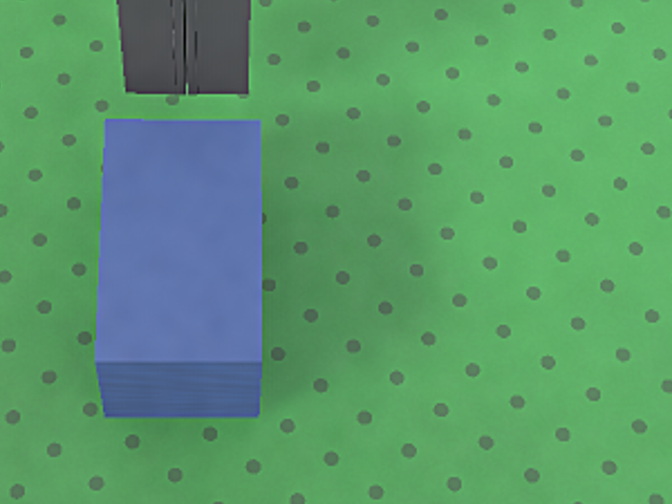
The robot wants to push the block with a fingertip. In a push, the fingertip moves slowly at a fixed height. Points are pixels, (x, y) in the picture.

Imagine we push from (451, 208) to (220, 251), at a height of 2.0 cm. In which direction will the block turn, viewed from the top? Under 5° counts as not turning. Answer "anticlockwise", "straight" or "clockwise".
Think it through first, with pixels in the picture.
In the picture, it goes mostly left.
The center of mass is at (182, 269). Projected to the push's height, it's at (181, 254).
The push's line passes through the center of mass.
Pushing left, through the center of mass, slides it with almost no turn.
Answer: straight
